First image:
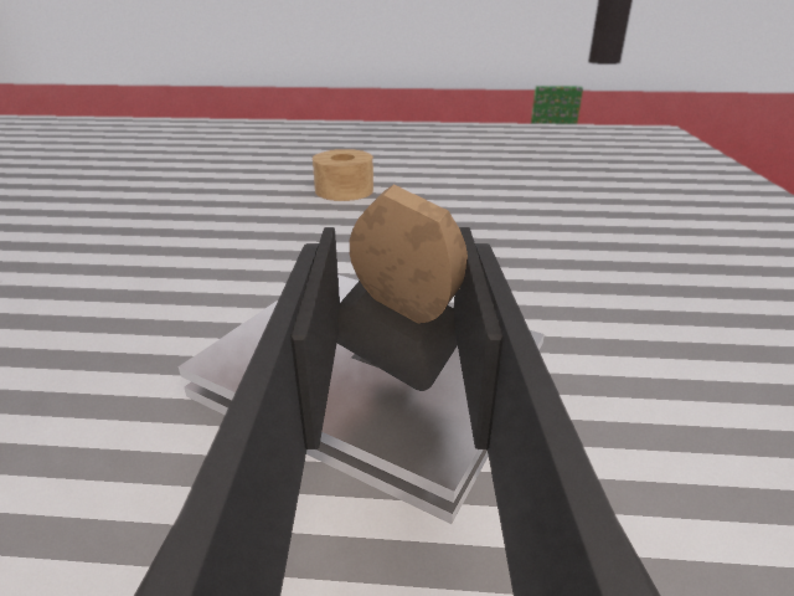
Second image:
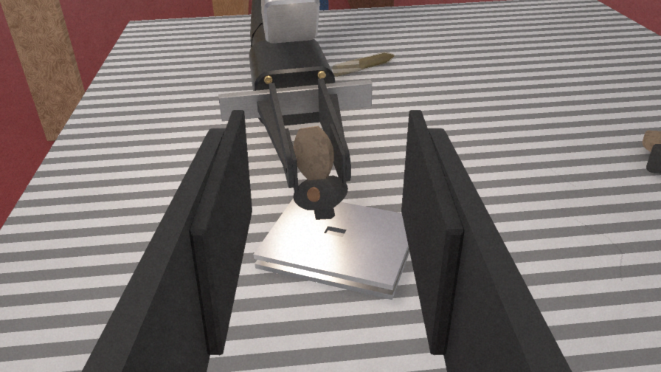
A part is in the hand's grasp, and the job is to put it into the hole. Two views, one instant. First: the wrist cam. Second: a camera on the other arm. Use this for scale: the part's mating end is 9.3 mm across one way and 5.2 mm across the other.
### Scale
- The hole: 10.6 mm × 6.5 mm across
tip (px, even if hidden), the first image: (391, 360)
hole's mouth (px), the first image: (375, 357)
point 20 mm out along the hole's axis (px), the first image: (374, 285)
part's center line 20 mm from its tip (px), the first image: (399, 309)
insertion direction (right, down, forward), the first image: [0.00, 0.86, 0.51]
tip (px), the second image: (325, 218)
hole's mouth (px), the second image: (335, 231)
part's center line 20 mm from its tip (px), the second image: (318, 181)
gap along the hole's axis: 4.3 mm
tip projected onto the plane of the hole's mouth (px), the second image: (325, 224)
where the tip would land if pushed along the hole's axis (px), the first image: (391, 375)
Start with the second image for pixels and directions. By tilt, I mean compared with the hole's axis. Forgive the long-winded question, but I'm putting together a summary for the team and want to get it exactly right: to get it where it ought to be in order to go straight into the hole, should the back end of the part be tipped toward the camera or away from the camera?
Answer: Toward
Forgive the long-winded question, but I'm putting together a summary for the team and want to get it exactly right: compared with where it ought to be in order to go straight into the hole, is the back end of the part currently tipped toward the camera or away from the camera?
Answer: Away
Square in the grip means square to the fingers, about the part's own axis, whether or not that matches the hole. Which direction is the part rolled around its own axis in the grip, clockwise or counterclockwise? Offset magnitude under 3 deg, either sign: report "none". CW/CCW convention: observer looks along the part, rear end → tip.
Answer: clockwise
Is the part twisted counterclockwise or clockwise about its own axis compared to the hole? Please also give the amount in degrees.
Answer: 1 deg clockwise
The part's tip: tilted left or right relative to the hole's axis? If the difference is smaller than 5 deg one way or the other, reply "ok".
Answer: right
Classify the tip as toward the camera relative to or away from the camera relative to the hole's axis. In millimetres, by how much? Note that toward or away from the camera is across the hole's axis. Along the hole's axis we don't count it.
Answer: 6.1 mm away
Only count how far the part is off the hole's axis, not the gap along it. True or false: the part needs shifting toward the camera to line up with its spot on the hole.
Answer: True
